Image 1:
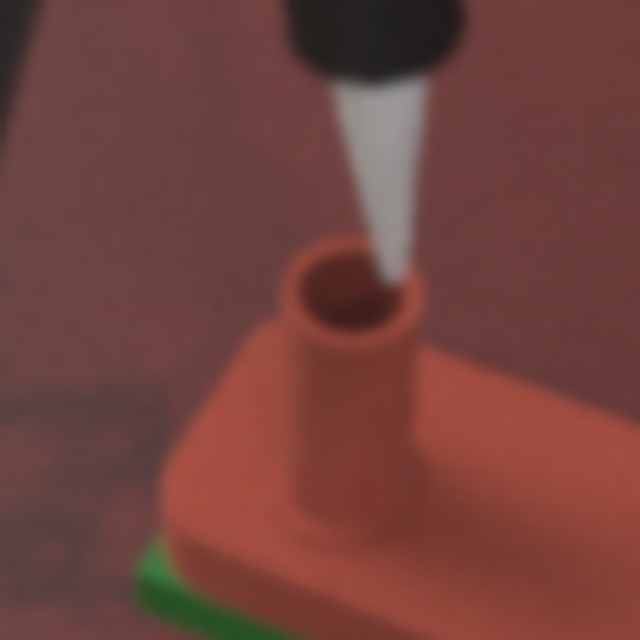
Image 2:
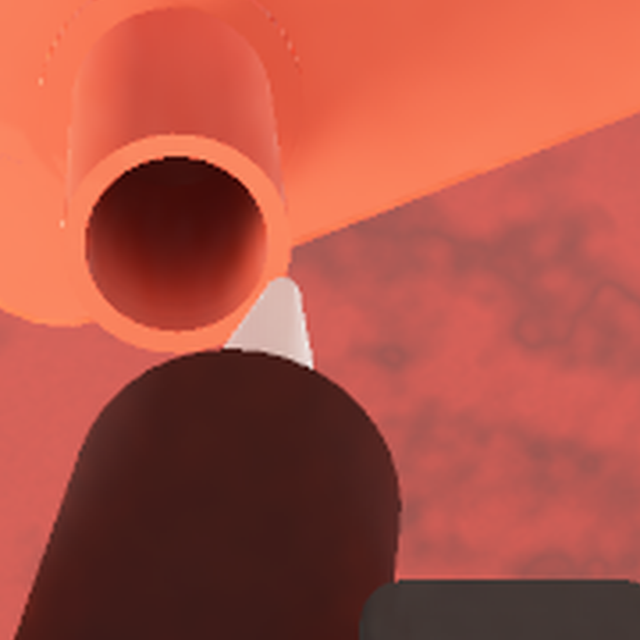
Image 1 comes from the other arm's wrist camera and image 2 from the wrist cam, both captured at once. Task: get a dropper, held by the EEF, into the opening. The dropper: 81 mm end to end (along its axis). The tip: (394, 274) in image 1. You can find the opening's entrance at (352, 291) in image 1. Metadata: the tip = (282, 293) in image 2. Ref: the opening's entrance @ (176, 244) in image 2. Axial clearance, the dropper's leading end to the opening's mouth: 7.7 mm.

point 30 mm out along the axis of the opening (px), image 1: (359, 65)
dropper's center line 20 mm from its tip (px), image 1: (381, 109)
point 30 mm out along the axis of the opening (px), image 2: (182, 439)
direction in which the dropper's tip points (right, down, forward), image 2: [0.11, -0.29, 0.95]
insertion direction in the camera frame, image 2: [0.00, -0.28, 0.96]
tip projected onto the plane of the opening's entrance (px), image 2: (276, 249)
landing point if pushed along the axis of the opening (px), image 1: (391, 328)

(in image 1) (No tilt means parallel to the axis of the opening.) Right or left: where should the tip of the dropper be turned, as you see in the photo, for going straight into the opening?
left

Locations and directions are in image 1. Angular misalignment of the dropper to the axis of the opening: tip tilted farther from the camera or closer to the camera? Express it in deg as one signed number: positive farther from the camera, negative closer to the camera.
-4

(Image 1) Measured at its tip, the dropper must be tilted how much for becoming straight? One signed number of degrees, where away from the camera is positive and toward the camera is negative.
+4°

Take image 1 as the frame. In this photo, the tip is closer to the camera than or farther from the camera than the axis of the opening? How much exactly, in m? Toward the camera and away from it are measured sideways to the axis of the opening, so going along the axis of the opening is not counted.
0.0041 m closer

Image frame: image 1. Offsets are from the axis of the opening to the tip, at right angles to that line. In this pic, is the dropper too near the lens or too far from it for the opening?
Too near
